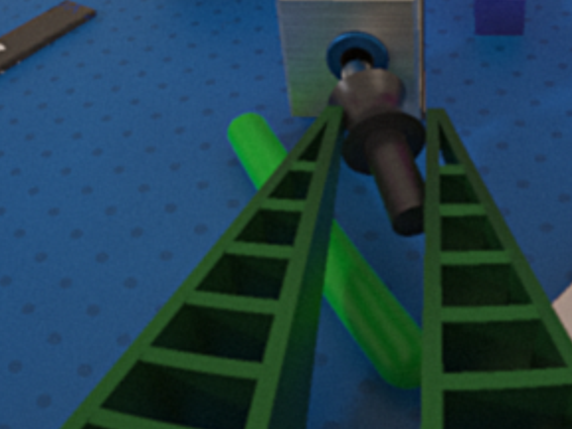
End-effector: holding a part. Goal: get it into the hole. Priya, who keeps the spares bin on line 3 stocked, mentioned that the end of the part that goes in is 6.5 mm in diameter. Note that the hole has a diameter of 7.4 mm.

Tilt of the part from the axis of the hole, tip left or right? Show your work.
Tip at (355, 71)
30 mm back along its center line: (391, 162)
If it were straight, that would be at (339, 159)
The difference has a component of 51.8 px right
At about 5.32 px/mm, that's 51.8 / 5.32 = 9.7 mm
Its back end leans asin(9.7 / 30) = 19° that way, so its tip points left
=> Left
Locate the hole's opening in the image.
(357, 61)
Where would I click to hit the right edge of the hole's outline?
(372, 64)
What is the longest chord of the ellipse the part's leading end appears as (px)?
29
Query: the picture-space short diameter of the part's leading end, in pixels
22
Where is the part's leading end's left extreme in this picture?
(342, 71)
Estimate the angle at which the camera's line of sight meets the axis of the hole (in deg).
34
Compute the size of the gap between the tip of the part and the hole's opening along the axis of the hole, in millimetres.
4.1
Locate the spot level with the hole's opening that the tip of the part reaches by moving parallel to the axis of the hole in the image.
(357, 61)
